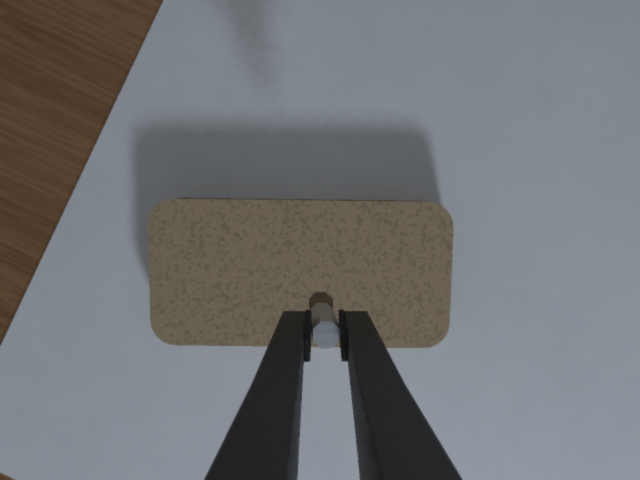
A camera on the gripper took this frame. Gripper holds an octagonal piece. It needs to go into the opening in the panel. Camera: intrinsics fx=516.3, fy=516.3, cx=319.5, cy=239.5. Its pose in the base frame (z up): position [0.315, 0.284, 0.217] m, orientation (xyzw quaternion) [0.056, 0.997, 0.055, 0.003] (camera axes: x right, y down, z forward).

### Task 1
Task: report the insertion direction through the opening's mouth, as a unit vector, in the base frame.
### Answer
[0.00, 0.00, -1.00]
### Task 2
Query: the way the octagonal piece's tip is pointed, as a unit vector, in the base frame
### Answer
[0.05, 0.00, -1.00]
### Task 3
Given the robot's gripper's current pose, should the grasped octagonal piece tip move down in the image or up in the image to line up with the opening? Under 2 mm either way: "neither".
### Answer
down
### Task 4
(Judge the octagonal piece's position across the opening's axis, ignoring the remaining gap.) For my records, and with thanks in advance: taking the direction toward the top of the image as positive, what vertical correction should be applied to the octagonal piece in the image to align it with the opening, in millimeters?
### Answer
-2.5 mm
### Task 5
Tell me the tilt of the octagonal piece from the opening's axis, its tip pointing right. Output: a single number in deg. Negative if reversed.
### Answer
-3.1
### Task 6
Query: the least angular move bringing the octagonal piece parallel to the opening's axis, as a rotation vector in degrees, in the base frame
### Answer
[0, 3, 0]
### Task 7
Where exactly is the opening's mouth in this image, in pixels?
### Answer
(320, 303)
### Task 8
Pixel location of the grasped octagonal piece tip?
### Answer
(321, 314)
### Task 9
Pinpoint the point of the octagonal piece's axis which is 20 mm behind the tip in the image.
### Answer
(325, 330)
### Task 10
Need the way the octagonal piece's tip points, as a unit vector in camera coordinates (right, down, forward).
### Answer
[-0.05, -0.11, 0.99]
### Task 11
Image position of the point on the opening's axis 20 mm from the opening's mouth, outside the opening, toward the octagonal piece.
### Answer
(321, 316)
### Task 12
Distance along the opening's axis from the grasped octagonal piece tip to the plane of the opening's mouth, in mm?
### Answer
Can't tell exactly from nearly end-on: about 21 to 43 mm. A side view would help.
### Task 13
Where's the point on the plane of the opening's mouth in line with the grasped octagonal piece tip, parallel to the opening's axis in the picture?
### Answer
(321, 297)
